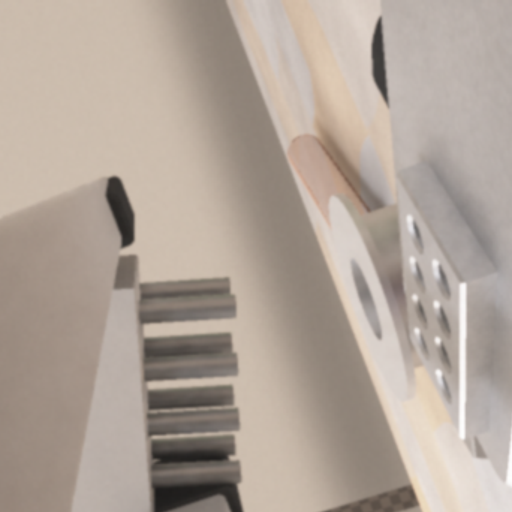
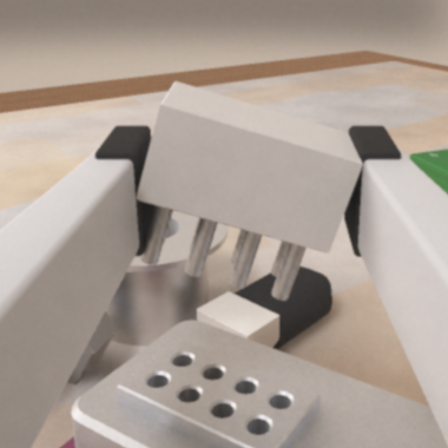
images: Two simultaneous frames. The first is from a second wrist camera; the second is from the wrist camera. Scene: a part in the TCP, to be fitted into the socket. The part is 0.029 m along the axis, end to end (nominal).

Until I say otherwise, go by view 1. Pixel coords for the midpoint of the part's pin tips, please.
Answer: (235, 380)

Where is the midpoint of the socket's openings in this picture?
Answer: (430, 315)

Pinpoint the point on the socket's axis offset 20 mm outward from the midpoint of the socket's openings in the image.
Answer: (285, 364)

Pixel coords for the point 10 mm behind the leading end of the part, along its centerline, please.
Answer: (162, 384)

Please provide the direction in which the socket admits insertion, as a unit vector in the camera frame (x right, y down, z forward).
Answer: [0.94, -0.32, -0.14]

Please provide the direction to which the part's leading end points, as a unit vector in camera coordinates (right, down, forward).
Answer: [1.00, -0.06, -0.05]

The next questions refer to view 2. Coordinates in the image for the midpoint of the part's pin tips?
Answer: (216, 267)

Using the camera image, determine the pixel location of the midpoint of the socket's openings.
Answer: (217, 389)

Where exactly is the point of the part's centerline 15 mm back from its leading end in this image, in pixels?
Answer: (239, 194)

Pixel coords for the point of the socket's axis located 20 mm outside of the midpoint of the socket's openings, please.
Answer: (216, 301)

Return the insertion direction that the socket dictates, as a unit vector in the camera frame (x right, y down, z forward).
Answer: [-0.01, 0.94, 0.34]

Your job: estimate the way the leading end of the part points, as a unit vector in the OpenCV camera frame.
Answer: [-0.29, 0.90, 0.33]

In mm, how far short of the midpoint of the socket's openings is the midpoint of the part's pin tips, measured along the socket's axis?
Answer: 27.2 mm

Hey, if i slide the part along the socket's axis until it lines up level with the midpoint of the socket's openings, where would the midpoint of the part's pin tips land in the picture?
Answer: (218, 389)

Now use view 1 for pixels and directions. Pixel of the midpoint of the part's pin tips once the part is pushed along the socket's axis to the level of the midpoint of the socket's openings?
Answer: (430, 314)

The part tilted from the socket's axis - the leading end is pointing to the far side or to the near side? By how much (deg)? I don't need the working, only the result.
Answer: Far side, 6.5°

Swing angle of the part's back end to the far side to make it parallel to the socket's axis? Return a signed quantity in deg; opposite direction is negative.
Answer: 6.5

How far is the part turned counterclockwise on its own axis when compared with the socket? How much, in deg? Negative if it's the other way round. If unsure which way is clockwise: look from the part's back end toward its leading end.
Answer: 31.7

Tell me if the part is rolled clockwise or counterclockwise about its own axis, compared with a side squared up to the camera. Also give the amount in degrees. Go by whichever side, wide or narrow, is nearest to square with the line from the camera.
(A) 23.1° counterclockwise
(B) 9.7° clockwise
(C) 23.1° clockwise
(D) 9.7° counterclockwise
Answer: C

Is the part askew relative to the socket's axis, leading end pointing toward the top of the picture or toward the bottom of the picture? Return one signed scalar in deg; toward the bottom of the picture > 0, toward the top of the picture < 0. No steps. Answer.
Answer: 15.2
